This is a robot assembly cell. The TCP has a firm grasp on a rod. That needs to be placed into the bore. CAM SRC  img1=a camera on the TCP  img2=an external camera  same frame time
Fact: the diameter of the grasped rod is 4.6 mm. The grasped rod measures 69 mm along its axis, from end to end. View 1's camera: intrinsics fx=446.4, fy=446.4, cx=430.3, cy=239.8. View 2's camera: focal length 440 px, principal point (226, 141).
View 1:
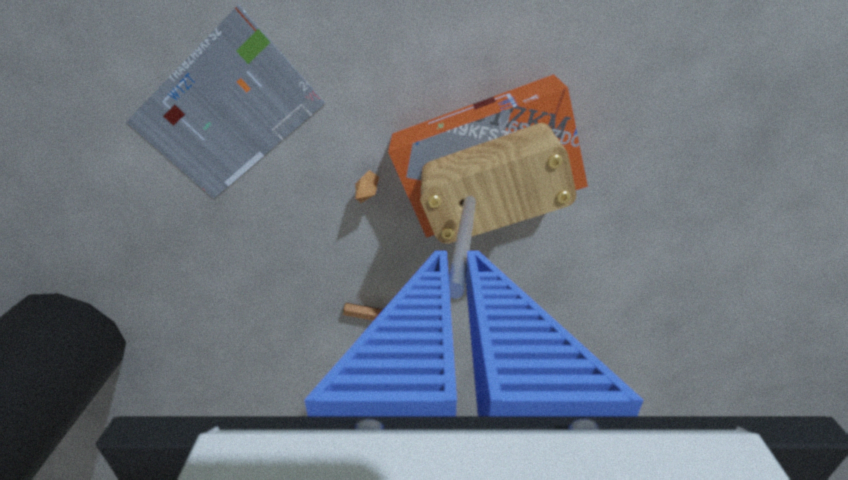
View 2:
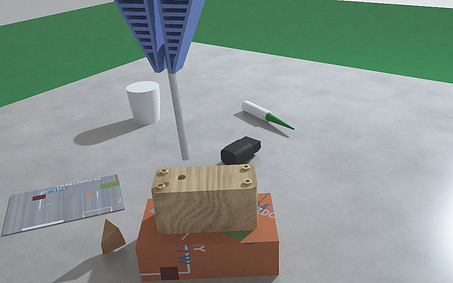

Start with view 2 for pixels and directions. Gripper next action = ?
Swing the rod's tail end 3° to the right and 11° toward the viewer, pivoting on its leading end. Shift the rod 4.0 mm to the left and 4.9 mm toward the viewer. Then slide it straight in.
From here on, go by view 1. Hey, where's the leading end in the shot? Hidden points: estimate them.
(469, 201)
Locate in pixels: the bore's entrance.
(464, 204)
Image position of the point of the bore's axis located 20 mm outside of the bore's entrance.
(467, 229)
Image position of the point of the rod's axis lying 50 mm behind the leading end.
(460, 257)
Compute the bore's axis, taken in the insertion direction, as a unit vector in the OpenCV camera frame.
[0.00, -0.53, 0.85]
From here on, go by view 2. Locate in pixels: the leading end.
(186, 159)
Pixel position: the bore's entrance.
(181, 177)
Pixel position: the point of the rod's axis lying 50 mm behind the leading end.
(172, 77)
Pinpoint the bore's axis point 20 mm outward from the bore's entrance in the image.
(177, 147)
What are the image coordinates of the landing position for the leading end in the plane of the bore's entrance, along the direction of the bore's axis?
(187, 172)
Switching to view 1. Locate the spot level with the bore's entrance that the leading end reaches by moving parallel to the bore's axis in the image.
(468, 191)
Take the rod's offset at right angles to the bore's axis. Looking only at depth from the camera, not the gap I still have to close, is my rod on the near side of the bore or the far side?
It's on the near side.
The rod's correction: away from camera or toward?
Away from the camera.
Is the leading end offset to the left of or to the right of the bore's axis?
right
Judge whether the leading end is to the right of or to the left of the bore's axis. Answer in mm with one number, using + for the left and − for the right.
-2.3
